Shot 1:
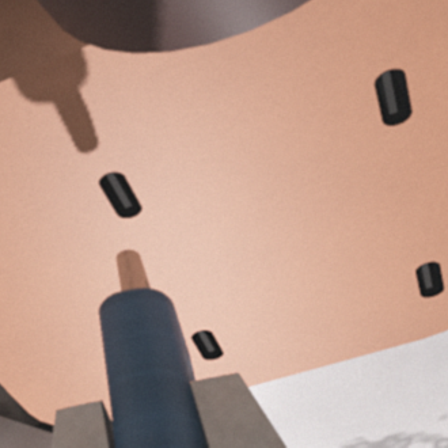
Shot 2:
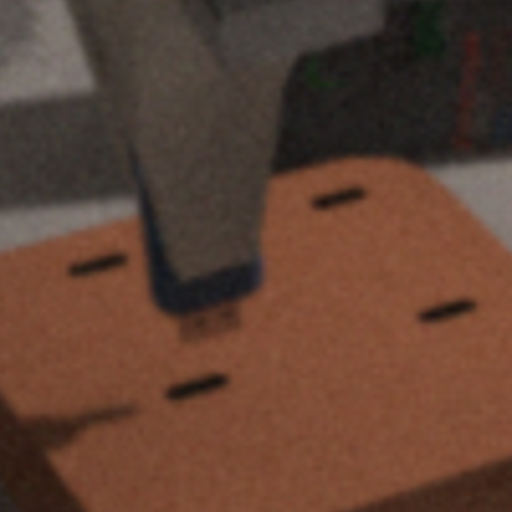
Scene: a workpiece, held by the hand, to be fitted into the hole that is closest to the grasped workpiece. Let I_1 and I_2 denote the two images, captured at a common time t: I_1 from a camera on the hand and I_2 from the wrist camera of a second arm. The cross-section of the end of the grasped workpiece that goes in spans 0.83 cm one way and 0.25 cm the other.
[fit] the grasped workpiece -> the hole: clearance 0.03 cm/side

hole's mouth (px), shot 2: (197, 387)

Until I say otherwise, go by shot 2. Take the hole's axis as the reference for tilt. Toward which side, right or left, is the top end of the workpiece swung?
left
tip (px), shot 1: (134, 273)

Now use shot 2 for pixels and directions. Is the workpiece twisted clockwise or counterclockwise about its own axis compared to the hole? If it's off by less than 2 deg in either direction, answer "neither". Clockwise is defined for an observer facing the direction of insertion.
clockwise

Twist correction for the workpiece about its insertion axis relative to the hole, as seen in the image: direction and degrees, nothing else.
counterclockwise 7°
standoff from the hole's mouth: 9.1 mm
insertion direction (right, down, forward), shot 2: [-0.05, 0.74, 0.67]
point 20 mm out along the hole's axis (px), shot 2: (197, 256)

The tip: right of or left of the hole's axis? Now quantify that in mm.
right, 1.8 mm

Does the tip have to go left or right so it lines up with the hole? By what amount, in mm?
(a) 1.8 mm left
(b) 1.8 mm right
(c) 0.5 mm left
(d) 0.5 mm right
a
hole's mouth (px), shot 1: (120, 195)
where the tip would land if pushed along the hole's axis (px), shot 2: (211, 389)
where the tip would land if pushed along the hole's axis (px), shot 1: (114, 206)

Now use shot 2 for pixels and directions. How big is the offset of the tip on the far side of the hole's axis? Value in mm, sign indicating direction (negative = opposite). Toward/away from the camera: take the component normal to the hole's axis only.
-0.5

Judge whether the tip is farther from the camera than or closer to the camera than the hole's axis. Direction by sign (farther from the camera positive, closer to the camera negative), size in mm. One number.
-0.5
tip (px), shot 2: (211, 332)
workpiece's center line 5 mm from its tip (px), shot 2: (208, 302)
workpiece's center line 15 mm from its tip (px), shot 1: (158, 407)
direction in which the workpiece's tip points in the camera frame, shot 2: [0.03, 0.66, 0.75]

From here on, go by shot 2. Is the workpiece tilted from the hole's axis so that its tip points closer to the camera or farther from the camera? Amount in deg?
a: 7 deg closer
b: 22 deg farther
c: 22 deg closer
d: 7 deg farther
d

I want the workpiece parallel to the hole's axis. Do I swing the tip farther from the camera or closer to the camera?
closer
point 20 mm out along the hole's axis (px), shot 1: (171, 362)

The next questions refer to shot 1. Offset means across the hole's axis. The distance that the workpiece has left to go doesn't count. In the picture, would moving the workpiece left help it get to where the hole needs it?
No

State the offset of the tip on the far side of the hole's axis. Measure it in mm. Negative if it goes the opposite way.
1.5
